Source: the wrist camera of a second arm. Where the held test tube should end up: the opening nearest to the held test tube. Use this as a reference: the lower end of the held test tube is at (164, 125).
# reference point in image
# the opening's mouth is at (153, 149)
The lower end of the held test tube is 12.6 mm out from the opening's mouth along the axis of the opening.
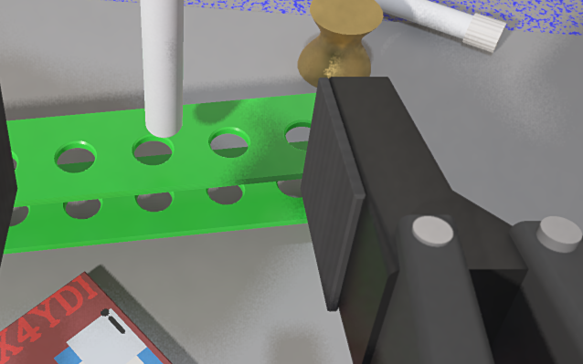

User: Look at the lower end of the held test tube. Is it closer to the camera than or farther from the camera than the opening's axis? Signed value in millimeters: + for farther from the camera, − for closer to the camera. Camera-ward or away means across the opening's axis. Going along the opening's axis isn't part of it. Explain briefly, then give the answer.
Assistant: Tip at (164, 125), opening at (153, 149)
Gap along the axis ≈ 12.6 mm
Pushed straight in, it lands at (164, 155)
Its miss has a component of 6.1 px closer to the camera
Scale that way ≈ 2.57 px/mm
Offset = 6.1 / 2.57 = 2.4 mm
Answer: -2.4
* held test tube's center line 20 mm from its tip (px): (163, 72)
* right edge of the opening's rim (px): (172, 148)
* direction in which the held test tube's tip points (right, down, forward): [0.02, 0.65, 0.76]
